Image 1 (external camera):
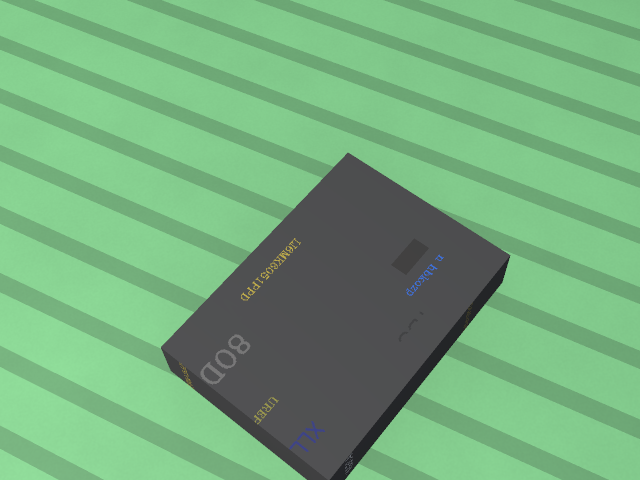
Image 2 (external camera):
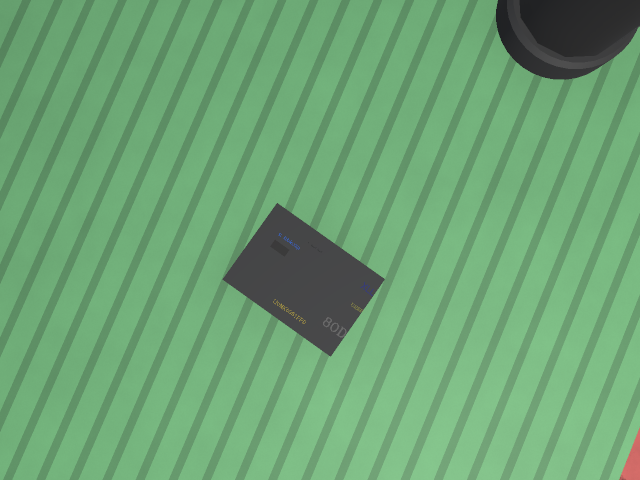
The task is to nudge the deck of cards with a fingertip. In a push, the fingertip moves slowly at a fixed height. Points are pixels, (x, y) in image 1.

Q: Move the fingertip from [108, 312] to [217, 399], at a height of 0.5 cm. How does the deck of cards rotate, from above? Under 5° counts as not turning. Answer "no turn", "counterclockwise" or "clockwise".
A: counterclockwise
